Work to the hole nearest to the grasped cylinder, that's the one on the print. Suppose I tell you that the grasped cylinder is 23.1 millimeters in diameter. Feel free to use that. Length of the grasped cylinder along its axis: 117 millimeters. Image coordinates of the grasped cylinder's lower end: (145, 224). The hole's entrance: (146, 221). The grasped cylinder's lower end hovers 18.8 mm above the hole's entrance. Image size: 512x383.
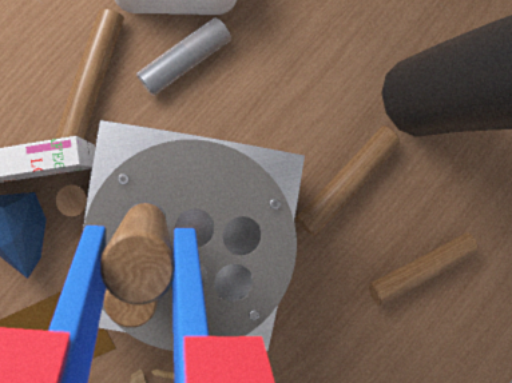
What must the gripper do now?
It's lined up and straight, so slide it straight in.
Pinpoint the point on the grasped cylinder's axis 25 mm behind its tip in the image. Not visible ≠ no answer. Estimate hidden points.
(144, 229)
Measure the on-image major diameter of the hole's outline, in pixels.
41
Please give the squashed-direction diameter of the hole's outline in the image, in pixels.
40
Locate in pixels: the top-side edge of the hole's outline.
(146, 200)
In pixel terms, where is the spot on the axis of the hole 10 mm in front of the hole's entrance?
(145, 222)
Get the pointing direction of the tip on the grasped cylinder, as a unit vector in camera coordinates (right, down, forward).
[-0.04, -0.10, 0.99]
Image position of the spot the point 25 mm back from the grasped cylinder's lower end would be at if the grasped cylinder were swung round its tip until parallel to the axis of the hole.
(143, 228)
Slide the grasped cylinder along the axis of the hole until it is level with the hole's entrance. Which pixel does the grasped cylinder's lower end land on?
(146, 221)
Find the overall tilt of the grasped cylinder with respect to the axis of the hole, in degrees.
2
